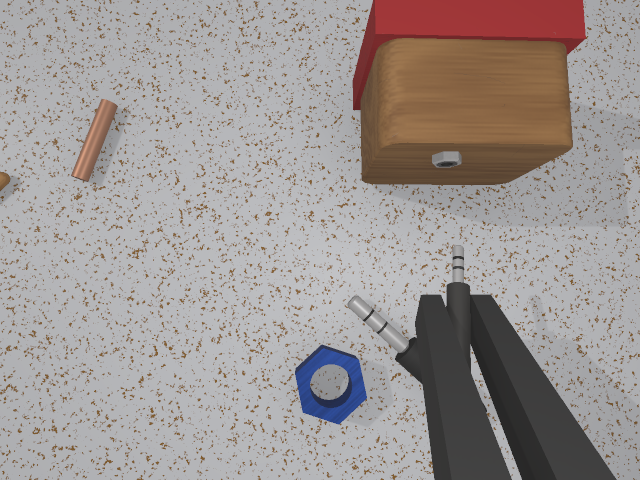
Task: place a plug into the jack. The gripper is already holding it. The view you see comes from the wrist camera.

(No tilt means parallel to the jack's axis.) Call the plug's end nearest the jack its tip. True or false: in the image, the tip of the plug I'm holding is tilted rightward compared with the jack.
True
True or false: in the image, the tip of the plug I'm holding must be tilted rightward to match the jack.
False
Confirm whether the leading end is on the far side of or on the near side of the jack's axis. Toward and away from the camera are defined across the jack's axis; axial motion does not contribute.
Near side
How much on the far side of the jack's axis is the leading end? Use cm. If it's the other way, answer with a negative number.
-0.4
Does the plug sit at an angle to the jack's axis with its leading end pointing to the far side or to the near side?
Far side
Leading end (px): (458, 246)
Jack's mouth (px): (446, 164)
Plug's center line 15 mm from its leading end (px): (458, 289)
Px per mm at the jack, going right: 3.0
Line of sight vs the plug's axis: 63 degrees
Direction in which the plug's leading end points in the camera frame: [0.14, -0.89, 0.44]
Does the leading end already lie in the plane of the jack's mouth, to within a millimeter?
No
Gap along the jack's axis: 2.9 cm
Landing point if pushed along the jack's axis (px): (454, 160)
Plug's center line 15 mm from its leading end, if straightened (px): (460, 292)
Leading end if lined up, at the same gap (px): (450, 247)
